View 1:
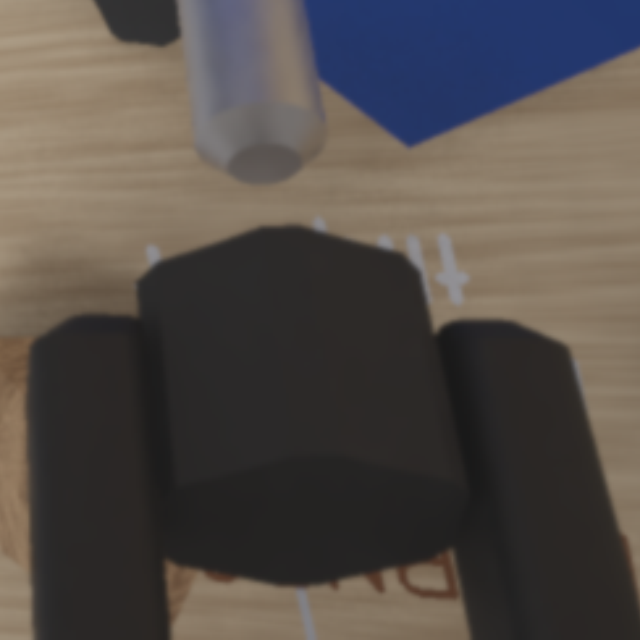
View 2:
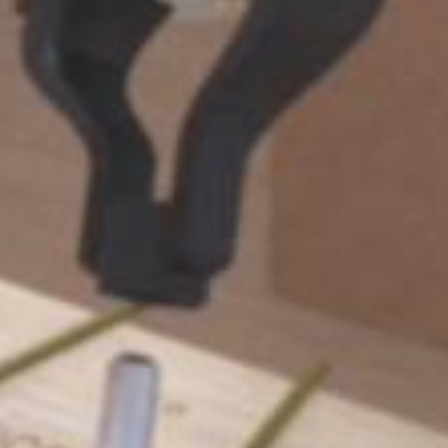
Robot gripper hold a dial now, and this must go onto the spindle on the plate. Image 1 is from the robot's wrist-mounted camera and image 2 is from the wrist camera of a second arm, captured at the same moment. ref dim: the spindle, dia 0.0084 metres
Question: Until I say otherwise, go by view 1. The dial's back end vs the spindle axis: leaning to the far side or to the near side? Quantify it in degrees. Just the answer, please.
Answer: 0 deg
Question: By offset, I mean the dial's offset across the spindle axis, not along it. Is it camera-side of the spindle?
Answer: No.
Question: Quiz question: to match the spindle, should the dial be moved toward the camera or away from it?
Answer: Toward it
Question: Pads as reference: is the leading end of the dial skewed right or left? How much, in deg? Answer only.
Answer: 0 deg
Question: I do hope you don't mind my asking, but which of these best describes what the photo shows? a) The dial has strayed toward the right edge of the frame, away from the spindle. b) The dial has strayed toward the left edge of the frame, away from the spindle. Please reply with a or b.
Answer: b
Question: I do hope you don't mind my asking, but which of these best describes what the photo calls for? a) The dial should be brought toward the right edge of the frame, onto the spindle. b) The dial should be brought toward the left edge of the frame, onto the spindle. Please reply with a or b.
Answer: a
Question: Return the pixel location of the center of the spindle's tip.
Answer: (264, 164)
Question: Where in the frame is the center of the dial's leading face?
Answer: (273, 300)
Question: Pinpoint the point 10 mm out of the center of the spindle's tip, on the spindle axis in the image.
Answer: (286, 308)
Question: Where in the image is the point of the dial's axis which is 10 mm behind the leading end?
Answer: (297, 462)
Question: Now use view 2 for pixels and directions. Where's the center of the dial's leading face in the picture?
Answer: (151, 299)
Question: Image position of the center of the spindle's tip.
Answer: (135, 354)
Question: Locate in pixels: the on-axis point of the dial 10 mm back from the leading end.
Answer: (160, 235)
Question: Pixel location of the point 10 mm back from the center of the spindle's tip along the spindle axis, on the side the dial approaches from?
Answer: (144, 290)
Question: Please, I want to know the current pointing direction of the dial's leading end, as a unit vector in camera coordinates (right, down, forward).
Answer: [-0.13, 0.99, -0.07]
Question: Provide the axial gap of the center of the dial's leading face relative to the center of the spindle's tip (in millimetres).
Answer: 8.8 mm
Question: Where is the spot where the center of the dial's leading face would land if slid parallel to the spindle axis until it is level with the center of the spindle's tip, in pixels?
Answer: (143, 355)
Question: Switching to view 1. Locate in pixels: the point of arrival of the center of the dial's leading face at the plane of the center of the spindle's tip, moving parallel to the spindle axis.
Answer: (255, 175)
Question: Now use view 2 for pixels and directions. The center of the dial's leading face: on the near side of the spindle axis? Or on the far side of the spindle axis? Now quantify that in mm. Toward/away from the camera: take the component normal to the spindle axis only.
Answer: Far side, 0.3 mm
